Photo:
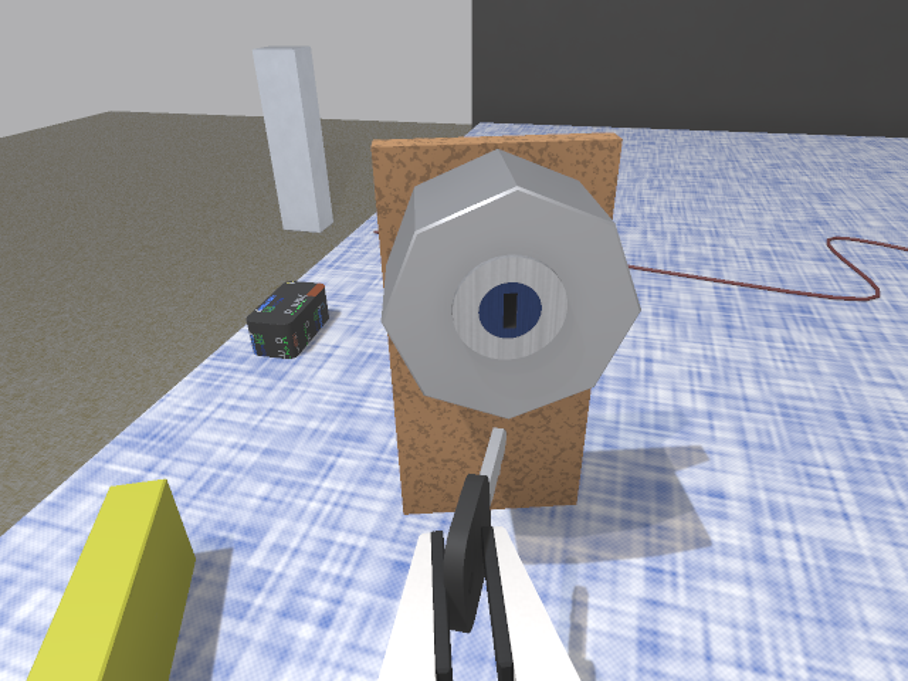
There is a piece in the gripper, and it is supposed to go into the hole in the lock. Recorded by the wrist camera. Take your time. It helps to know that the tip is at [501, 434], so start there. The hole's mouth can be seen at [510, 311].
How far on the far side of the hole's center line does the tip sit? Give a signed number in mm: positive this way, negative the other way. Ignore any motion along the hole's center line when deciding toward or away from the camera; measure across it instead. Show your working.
Tip at [501, 434], hole at [510, 311]
Gap along the axis ≈ 6.8 mm
Pushed straight in, it lands at [497, 417]
Its miss has a component of 100.1 px further from the camera
Scale that way ≈ 3.41 px/mm
Offset = 100.1 / 3.41 = 29.4 mm
So: 29.4

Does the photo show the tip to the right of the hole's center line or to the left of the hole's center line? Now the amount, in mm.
Left, 8.8 mm

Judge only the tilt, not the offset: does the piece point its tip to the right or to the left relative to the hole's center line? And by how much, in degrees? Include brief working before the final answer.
Tip at [501, 434]
30 mm back along its center line: [476, 527]
If it were straight, that would be at [520, 531]
The difference has a component of 41.9 px to the left
At about 4.93 px/mm, that's 41.9 / 4.93 = 8.5 mm
Its back end leans asin(8.5 / 30) = 16° that way, so its tip points to the right
So: Right, 16°
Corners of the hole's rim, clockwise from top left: [503, 293], [517, 292], [516, 328], [502, 328]
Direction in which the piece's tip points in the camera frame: [0.24, -0.49, 0.84]
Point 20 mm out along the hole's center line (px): [524, 358]
